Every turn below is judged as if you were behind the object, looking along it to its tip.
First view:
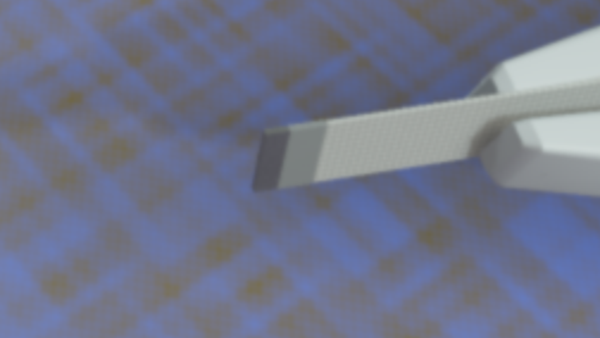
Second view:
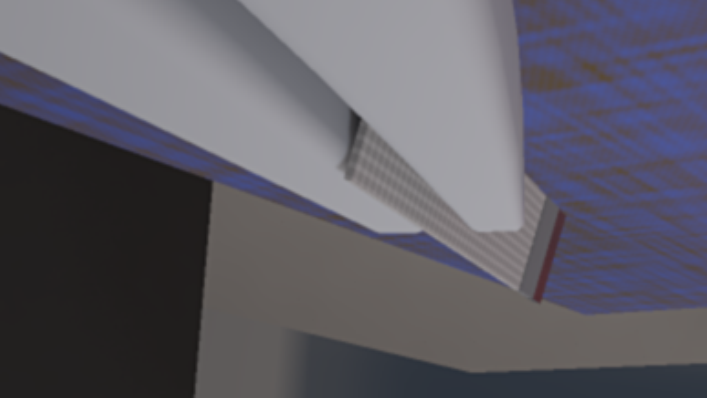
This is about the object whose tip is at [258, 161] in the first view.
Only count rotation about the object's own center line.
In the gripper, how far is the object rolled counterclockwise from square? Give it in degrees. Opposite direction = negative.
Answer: -18
